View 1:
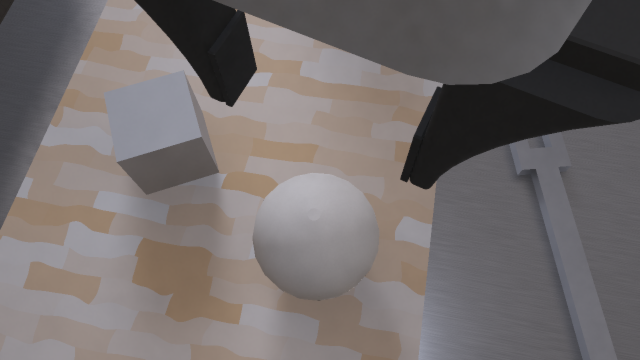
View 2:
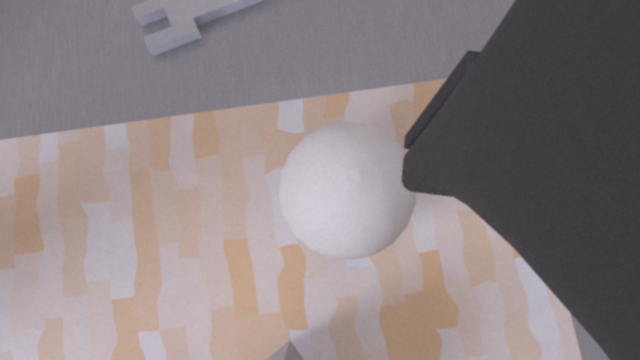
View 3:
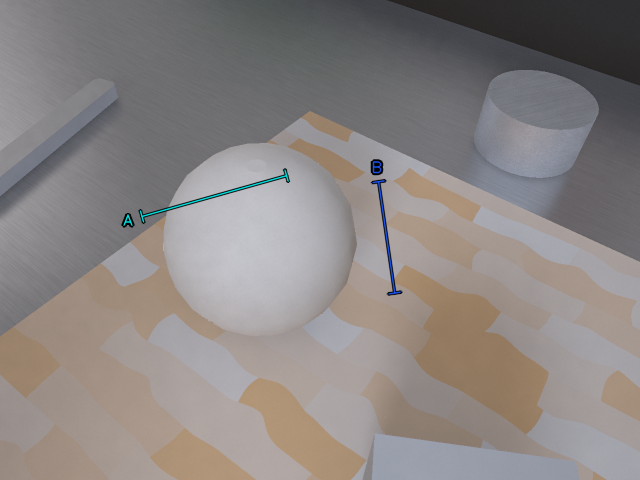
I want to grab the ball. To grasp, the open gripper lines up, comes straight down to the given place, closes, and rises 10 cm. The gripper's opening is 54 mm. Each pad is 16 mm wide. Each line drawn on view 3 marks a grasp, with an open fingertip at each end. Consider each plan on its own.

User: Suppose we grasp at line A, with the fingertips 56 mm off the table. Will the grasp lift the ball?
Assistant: No.

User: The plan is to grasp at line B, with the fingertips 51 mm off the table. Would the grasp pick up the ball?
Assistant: No.
